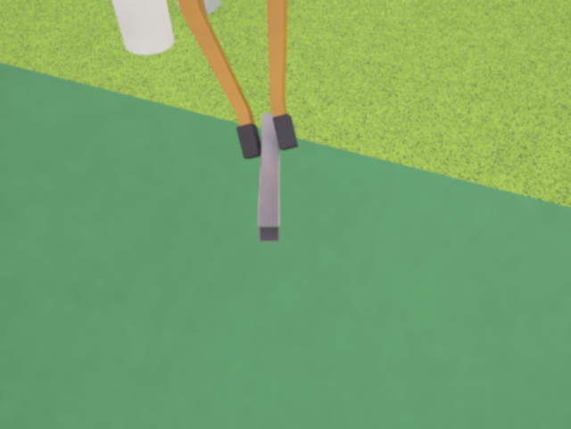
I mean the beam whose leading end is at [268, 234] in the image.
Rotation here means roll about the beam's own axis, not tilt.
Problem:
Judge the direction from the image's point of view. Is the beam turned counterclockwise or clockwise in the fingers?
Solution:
Clockwise
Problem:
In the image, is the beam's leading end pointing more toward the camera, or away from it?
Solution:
Toward
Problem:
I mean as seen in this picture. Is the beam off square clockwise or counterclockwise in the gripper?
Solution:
Clockwise
